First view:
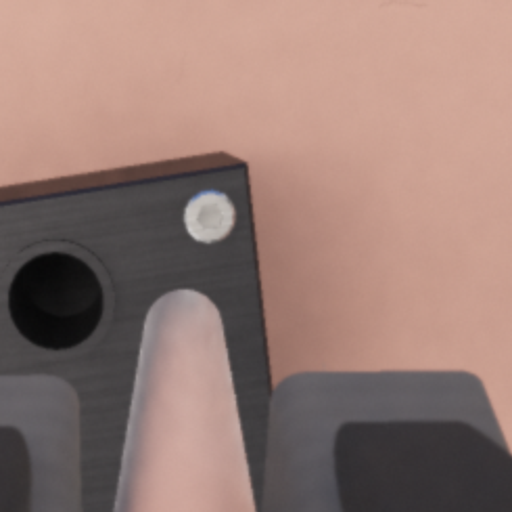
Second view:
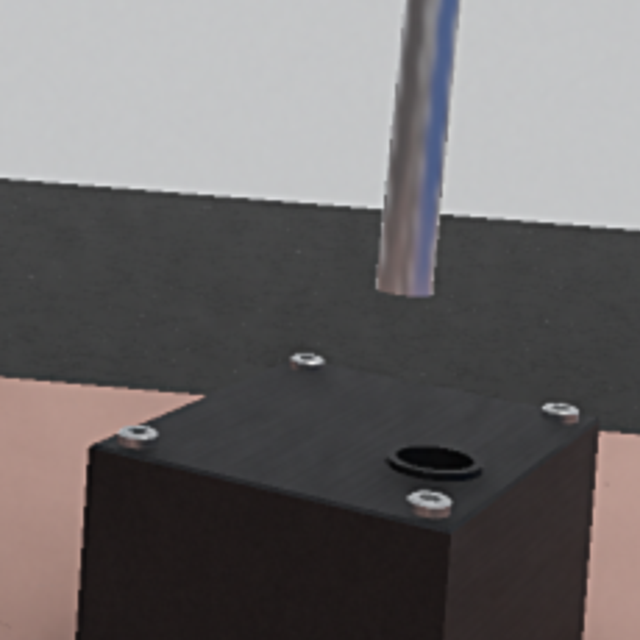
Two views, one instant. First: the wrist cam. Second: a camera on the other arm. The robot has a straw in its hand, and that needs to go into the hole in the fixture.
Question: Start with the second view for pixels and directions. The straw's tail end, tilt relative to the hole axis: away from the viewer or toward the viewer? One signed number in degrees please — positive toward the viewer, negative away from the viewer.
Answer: -2
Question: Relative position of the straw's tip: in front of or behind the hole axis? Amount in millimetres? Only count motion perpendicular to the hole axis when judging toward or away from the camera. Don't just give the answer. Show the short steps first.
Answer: Leading end at (403, 290), hole at (434, 458)
Gap along the axis ≈ 28.0 mm
Pushed straight in, it lands at (389, 479)
Its miss has a component of 26.1 px toward the viewer
Scale that way ≈ 1.99 px/mm
Offset = 26.1 / 1.99 = 13.1 mm
Answer: in front, 13.1 mm
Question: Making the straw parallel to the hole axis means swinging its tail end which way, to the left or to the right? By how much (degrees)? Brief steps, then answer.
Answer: Leading end at (403, 290)
30 mm back along its center line: (424, 87)
If it were straight, that would be at (418, 87)
The difference has a component of 5.2 px to the right
At about 6.89 px/mm, that's 5.2 / 6.89 = 0.8 mm
Its tail end leans asin(0.8 / 30) = 2° that way, so its leading end points to the left
Answer: left, 2°
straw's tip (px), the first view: (183, 329)
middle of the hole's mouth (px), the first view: (55, 301)
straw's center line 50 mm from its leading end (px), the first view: (183, 434)
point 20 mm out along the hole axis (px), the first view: (49, 325)
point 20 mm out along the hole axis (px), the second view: (444, 329)
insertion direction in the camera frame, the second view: [-0.07, 1.00, 0.04]
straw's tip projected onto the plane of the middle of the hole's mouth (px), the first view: (171, 294)
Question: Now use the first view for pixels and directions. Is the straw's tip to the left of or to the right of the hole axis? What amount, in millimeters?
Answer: right, 14.6 mm
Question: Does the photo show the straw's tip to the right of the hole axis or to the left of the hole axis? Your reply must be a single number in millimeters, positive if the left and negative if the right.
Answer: -14.6
